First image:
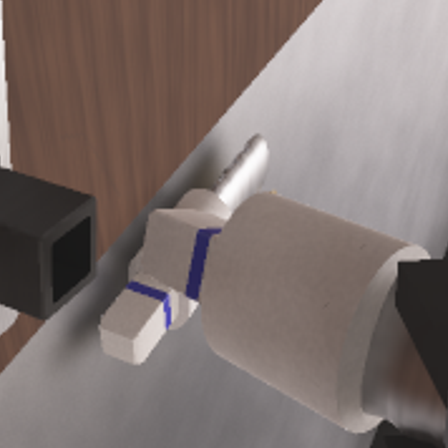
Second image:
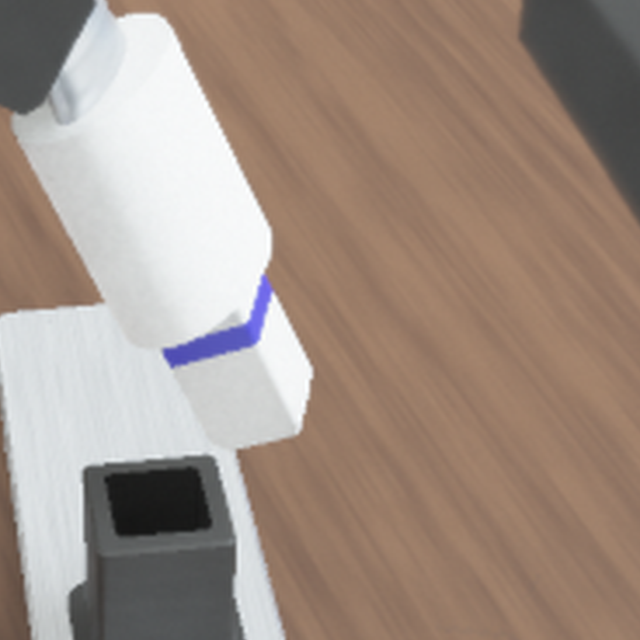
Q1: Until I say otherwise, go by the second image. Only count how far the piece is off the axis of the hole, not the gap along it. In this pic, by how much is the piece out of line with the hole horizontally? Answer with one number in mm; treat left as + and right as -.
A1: -10.9 mm
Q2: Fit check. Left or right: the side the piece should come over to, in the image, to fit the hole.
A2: Left
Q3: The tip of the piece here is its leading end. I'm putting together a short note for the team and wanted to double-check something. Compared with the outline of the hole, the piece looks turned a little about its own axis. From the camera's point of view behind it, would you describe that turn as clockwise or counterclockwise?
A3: Clockwise
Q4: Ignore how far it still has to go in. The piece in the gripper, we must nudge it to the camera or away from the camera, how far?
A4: To the camera, 2.6 mm.
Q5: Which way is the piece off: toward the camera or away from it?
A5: Away from the camera, 2.6 mm.
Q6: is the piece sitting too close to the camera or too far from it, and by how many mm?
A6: too far from the camera, 2.6 mm
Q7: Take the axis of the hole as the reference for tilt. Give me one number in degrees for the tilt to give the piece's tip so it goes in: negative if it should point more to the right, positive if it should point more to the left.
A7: +25°
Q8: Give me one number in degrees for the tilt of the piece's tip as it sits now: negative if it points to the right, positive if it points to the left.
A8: -25°
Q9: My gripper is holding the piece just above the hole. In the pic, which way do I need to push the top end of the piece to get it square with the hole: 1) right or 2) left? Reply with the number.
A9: 1
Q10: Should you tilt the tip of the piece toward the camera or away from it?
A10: away
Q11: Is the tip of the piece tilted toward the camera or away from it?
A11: toward
